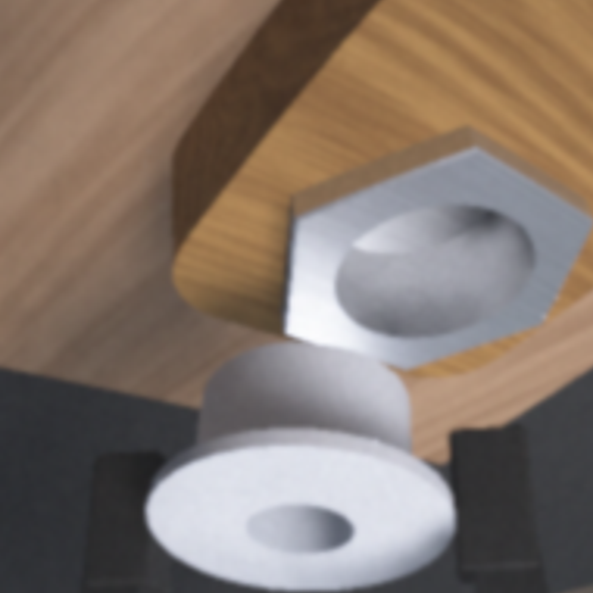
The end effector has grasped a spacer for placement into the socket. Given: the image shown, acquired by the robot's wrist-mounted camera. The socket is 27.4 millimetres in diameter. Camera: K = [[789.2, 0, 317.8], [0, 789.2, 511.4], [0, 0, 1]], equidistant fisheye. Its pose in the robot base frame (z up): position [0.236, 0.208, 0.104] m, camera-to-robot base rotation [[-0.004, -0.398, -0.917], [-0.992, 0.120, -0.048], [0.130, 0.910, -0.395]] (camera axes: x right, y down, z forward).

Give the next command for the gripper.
Swing the spacer's back end 8° to the right and 7° further from the camera, pivoting on its leading end. Move the spacer 20 mm to the right and 1 mm nearer to the camera. Then push it straight in.

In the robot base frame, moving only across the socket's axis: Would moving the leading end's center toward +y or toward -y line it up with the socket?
-y

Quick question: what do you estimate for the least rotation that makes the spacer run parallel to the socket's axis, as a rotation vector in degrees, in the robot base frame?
[9, -5, 0]

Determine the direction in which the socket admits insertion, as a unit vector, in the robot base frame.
[0.00, 0.00, -1.00]
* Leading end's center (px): (305, 409)
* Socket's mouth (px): (436, 277)
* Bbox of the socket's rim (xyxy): [334, 205, 535, 337]
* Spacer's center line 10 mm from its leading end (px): (302, 478)
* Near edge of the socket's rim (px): (430, 207)
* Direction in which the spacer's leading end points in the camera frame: [0.03, -0.88, 0.48]
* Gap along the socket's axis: 15 mm
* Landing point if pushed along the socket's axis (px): (291, 312)
